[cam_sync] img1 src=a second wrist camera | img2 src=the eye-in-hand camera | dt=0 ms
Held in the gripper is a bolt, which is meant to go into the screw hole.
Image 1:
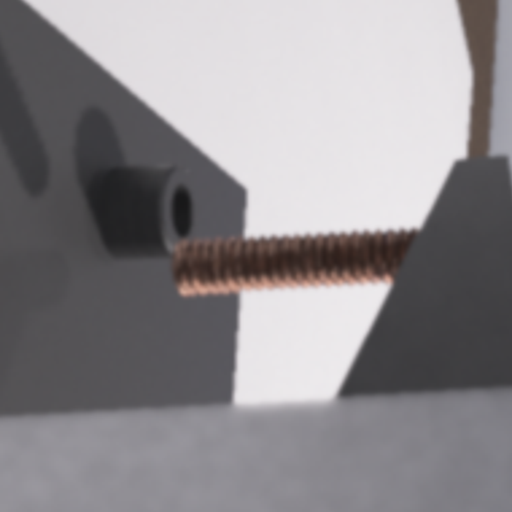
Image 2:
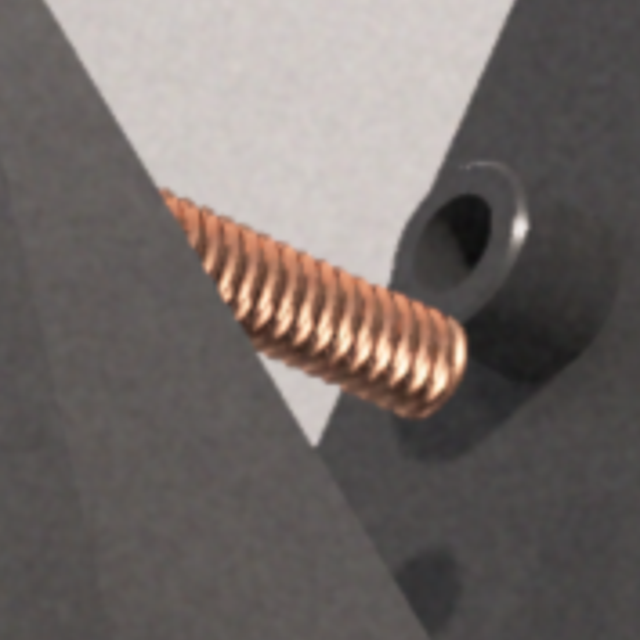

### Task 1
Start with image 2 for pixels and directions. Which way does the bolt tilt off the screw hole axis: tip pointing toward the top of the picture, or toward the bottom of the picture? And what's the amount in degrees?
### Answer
3° up

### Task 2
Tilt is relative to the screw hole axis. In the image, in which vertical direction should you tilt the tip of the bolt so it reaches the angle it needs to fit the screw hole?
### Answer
Down

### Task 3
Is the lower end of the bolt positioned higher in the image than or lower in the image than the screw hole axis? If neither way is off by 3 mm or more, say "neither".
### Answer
Lower

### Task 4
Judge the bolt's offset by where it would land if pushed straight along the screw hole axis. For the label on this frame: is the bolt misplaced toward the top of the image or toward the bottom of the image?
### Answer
Bottom

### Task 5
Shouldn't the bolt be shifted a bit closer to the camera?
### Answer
No

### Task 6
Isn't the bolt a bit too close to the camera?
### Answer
Yes
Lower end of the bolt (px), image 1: x=182, y=267
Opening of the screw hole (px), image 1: x=182, y=211
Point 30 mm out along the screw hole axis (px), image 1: x=439, y=202
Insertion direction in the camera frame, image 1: [-0.99, 0.03, 0.15]
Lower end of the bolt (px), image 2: x=431, y=369
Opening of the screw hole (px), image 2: x=452, y=243
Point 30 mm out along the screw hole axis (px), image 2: x=34, y=13
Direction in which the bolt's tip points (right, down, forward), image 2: [0.85, 0.39, 0.35]
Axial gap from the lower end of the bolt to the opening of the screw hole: 4.1 mm
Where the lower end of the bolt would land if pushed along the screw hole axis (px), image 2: x=487, y=398
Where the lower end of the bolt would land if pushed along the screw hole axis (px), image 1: x=146, y=268

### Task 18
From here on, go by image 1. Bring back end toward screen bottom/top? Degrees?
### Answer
Toward screen bottom, 2°

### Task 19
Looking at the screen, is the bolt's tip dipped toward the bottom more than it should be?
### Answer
Yes

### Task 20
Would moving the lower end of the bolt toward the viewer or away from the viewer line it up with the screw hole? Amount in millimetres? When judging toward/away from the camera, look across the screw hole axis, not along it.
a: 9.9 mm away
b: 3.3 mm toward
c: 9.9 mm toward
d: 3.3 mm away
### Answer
a

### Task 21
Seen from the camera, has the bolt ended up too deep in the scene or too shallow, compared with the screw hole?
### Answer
Too shallow
